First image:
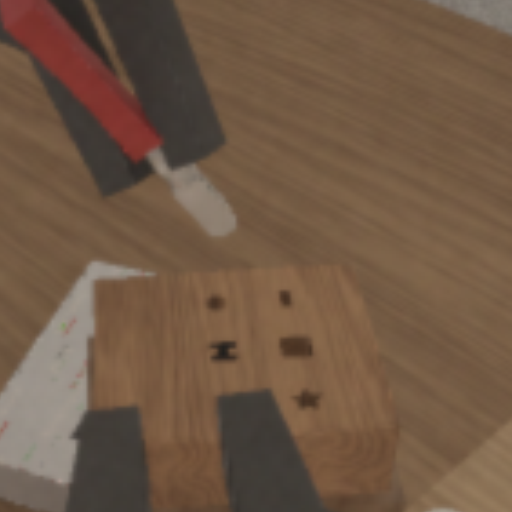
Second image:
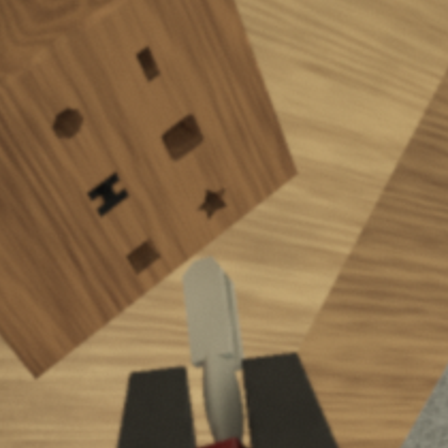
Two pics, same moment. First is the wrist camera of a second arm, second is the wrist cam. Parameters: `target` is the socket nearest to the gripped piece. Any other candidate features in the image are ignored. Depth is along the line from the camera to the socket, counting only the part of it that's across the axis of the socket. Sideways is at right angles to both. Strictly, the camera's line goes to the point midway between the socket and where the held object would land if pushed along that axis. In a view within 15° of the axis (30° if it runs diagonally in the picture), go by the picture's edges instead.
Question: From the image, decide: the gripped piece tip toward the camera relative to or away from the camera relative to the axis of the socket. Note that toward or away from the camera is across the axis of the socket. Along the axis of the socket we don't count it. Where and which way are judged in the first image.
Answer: away
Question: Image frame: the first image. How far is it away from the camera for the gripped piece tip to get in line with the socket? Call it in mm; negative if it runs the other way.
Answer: -4.3
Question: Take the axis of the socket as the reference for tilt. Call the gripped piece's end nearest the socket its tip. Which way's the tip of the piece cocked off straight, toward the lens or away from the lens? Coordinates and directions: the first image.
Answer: Away
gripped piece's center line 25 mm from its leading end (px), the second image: [225, 418]
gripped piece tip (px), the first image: [227, 227]
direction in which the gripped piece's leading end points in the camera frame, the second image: [-0.11, -0.85, 0.51]
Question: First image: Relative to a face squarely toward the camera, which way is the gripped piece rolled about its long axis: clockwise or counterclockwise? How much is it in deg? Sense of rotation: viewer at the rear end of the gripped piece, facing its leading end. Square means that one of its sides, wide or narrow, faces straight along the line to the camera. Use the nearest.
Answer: Unclear from this view: somewhere between 29° clockwise and 19° counterclockwise. A closer look or another angle would help.
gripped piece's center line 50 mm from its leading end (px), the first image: [79, 68]
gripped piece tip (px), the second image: [206, 263]
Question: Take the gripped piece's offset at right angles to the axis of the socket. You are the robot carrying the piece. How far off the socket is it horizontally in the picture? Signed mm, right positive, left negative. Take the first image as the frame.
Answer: +0.8 mm
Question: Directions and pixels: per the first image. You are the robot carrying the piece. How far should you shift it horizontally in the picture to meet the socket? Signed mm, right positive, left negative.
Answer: -0.8 mm
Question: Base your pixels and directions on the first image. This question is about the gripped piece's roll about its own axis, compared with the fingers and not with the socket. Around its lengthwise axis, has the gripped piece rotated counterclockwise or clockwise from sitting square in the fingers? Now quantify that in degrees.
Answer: counterclockwise, 20°
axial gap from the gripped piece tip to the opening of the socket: 29.9 mm
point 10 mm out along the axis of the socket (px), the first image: [223, 316]
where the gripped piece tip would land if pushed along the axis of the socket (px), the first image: [227, 338]
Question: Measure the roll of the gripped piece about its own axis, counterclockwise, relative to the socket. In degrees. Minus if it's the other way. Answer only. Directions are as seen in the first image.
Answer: 8
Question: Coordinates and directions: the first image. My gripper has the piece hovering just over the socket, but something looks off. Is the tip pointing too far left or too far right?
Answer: Too far right.
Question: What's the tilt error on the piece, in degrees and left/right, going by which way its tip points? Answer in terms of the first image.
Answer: 31° right
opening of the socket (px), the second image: [108, 194]
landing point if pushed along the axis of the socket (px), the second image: [104, 172]
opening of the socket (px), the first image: [223, 351]
